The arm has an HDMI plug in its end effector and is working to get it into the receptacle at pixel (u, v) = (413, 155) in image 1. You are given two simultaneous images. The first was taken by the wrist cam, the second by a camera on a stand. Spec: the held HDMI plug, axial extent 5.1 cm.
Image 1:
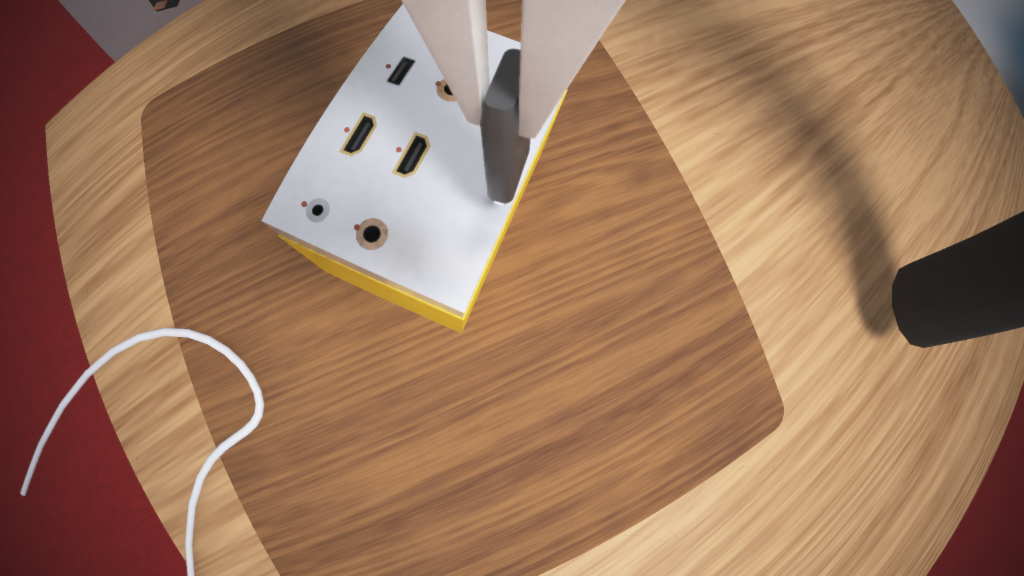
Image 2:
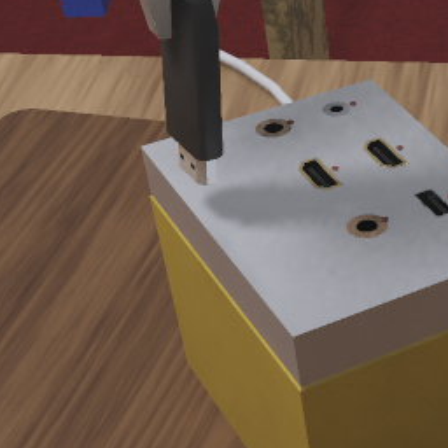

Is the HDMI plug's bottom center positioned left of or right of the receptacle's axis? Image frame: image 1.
Right
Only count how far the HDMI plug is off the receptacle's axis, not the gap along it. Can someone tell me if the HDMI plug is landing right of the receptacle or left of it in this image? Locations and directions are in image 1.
It's landing right of it.
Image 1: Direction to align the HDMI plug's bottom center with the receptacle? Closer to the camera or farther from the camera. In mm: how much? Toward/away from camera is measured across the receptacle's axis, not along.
Farther, 14.8 mm
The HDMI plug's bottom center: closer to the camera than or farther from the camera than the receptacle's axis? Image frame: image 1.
Closer
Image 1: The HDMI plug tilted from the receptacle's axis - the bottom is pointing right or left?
Right
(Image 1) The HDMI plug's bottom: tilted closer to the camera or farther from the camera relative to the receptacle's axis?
Closer
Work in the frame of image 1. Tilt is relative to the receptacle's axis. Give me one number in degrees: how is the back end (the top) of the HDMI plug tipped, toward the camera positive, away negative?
-3.2°
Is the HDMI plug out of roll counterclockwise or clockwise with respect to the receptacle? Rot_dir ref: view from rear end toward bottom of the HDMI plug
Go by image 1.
Counterclockwise
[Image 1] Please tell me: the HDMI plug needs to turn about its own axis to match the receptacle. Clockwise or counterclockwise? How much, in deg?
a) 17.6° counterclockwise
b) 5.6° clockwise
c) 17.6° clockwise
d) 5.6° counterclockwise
b
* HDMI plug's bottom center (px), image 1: (508, 185)
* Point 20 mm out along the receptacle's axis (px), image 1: (407, 125)
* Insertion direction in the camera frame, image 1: [-0.12, 0.17, 0.98]
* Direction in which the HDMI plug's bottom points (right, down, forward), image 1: [-0.01, 0.22, 0.98]
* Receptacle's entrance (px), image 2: (318, 174)
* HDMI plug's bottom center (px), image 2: (196, 174)
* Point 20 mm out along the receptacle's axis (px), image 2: (310, 111)
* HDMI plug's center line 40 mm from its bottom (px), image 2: (189, 31)
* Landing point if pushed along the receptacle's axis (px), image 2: (202, 208)
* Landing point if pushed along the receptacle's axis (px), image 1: (504, 198)
